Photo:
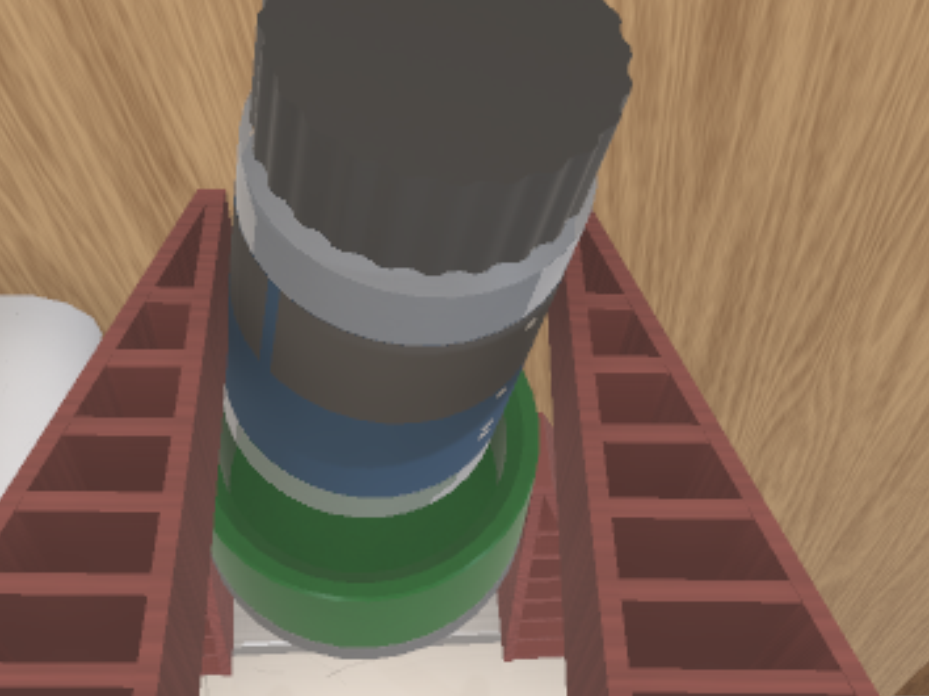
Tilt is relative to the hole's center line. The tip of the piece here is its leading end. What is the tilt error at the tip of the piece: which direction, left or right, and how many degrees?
Left, 7°
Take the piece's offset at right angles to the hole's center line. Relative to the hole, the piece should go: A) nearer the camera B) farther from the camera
B
